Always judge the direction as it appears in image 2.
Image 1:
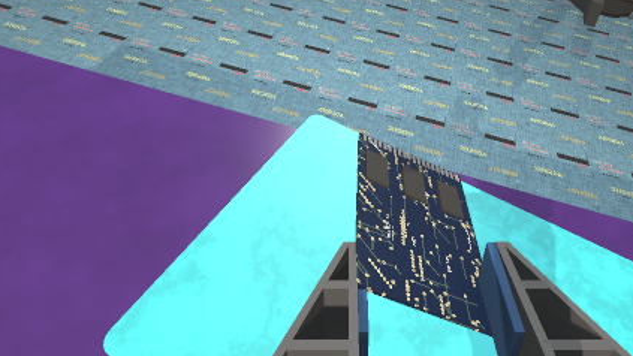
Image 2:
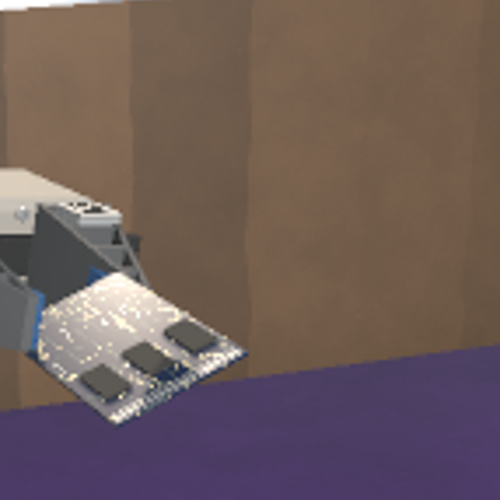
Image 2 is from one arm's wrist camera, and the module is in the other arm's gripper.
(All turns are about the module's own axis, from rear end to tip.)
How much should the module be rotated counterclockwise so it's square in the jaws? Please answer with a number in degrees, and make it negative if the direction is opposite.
-27
